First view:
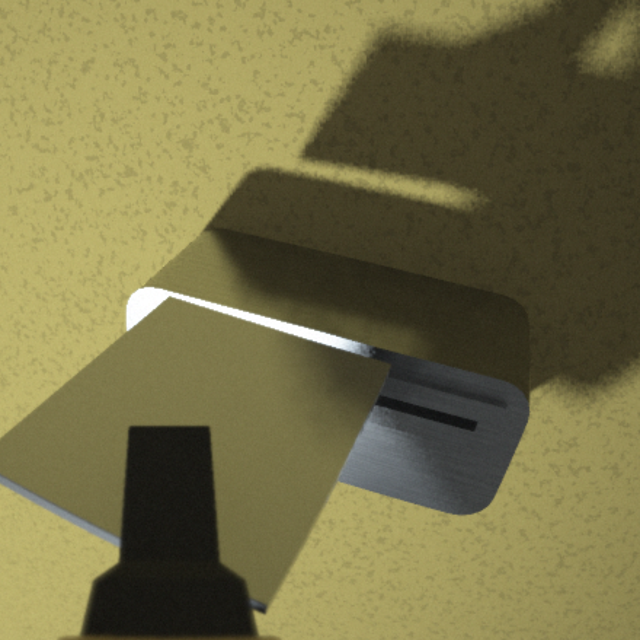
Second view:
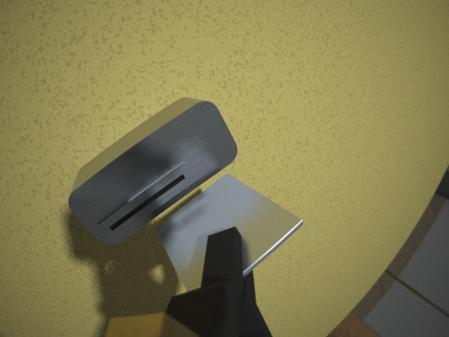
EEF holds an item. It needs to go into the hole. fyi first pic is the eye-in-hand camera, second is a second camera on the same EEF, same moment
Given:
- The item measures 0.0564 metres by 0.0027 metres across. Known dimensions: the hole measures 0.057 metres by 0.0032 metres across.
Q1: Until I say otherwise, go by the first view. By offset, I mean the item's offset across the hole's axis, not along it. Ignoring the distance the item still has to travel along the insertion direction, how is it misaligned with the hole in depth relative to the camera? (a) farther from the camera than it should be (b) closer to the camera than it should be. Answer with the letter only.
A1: b
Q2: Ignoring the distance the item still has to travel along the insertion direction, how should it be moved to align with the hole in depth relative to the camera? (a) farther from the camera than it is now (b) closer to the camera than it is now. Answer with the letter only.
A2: a
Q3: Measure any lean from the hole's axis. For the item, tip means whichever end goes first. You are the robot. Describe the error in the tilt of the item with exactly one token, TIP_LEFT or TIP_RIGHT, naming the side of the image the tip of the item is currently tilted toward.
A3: TIP_RIGHT
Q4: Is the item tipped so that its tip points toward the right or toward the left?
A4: Its tip points toward the right.
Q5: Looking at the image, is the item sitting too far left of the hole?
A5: Yes
